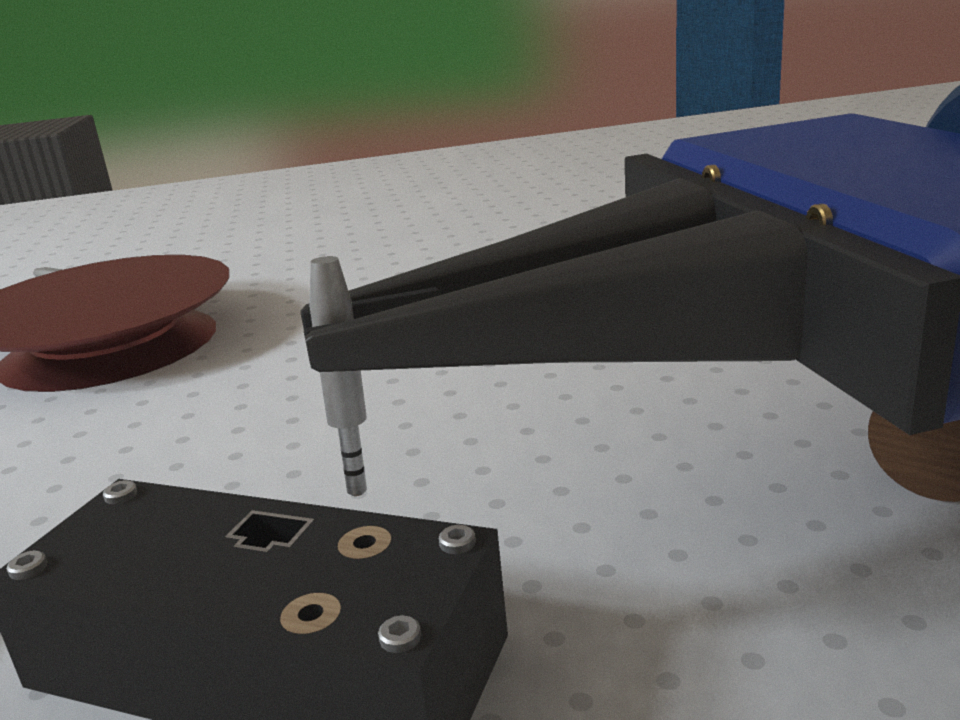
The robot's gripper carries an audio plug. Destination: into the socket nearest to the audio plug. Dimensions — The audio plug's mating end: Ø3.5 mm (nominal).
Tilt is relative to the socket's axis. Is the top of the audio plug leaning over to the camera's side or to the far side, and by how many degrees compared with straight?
To the far side, 2 degrees.
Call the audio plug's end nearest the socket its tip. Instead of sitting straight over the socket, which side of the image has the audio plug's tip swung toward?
Left
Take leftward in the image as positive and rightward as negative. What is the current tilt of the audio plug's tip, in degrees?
2°
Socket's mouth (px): (364, 541)
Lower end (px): (357, 492)
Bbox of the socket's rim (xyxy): [352, 535, 375, 548]
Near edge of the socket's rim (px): (365, 548)
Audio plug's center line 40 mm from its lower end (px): (325, 268)
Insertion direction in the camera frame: [0.09, 0.91, 0.40]
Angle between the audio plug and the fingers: 88°
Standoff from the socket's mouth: 10 mm
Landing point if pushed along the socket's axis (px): (365, 541)
